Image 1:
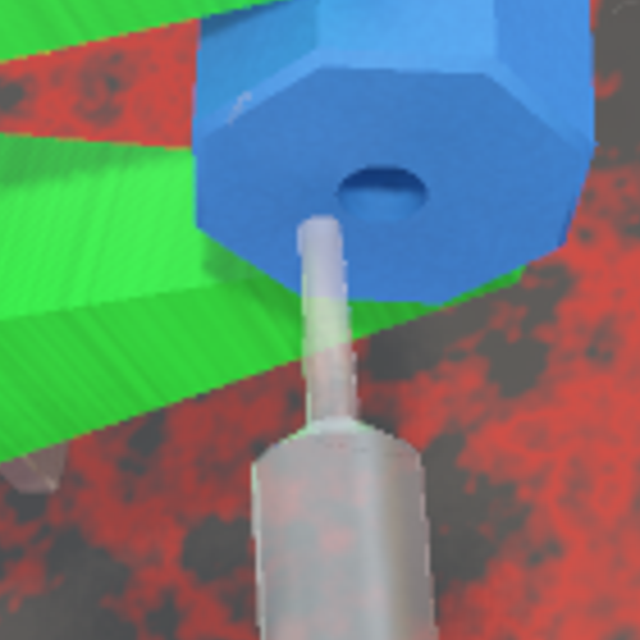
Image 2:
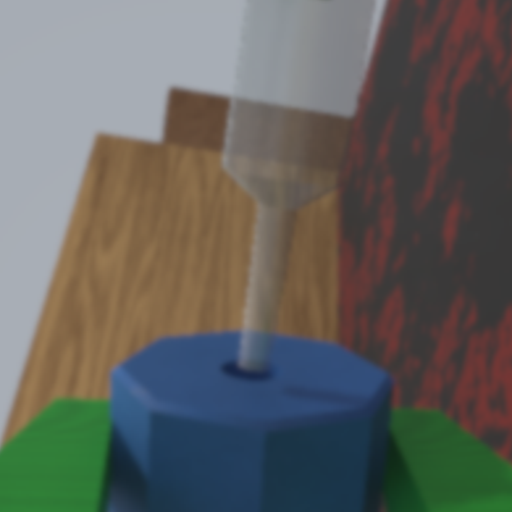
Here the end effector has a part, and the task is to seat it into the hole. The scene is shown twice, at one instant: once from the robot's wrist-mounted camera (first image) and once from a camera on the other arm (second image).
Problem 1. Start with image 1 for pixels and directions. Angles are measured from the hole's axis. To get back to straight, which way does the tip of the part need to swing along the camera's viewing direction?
Away from the camera

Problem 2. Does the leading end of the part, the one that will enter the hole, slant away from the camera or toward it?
toward

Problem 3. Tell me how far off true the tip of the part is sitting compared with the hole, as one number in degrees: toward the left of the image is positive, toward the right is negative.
5°

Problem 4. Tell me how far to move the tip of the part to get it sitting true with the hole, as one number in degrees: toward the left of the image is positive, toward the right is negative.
-5°

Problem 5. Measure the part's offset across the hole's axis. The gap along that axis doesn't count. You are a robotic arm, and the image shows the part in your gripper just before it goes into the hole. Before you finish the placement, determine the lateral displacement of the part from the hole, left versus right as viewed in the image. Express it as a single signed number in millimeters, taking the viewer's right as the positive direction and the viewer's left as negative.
-4.5 mm

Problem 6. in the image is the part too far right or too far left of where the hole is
too far left

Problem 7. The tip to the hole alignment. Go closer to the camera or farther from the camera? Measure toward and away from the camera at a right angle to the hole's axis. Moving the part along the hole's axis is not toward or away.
closer
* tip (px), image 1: x=320, y=227
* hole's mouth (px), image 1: x=382, y=194
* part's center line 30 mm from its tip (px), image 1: x=346, y=611
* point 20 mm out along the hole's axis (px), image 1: x=378, y=434
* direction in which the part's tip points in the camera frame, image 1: [-0.05, -0.94, 0.33]
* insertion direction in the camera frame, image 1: [0.04, -0.92, 0.39]
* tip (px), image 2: x=253, y=366
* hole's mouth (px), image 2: x=251, y=369
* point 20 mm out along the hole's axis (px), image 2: x=262, y=182
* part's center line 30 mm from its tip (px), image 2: x=300, y=61
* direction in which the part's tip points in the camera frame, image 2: [-0.13, 0.95, 0.27]
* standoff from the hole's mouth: 2.0 mm
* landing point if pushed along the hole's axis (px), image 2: x=252, y=384
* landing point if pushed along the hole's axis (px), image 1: x=320, y=205

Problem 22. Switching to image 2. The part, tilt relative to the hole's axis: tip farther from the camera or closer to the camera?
closer

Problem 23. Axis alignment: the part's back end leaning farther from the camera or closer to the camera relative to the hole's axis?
farther
